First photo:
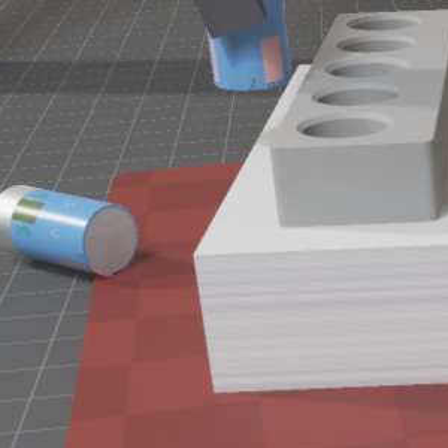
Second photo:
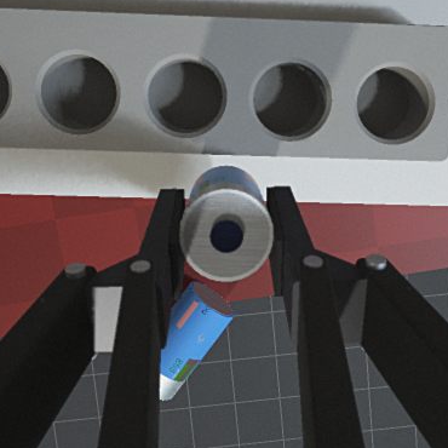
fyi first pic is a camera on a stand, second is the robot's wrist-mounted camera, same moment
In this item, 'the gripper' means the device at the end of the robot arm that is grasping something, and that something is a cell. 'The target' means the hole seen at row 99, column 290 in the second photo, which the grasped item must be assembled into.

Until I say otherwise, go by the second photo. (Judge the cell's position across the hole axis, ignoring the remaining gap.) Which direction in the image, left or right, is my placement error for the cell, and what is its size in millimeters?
Left, 23 mm

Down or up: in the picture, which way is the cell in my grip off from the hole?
down

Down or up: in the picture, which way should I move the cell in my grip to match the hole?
up
